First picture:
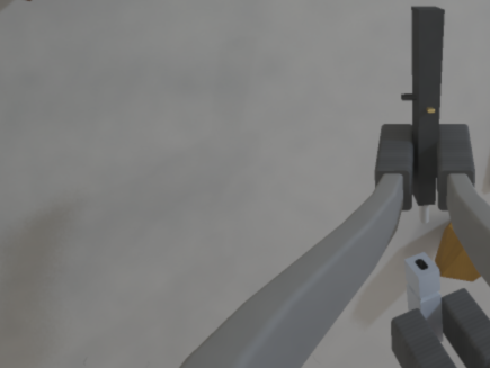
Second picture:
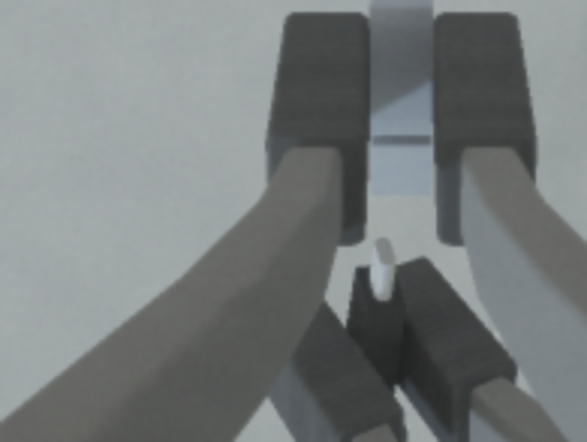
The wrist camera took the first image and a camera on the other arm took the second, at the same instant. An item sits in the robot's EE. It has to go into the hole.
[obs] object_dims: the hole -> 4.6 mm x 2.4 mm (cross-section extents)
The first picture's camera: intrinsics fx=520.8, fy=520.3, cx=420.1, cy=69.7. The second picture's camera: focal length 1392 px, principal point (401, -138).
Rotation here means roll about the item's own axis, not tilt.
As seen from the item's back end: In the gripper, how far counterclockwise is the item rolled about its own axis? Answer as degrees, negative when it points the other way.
13.7
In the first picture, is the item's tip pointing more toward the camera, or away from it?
away
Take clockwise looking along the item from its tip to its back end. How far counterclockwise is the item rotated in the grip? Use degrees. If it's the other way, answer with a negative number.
-13.7
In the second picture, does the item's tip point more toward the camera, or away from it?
toward
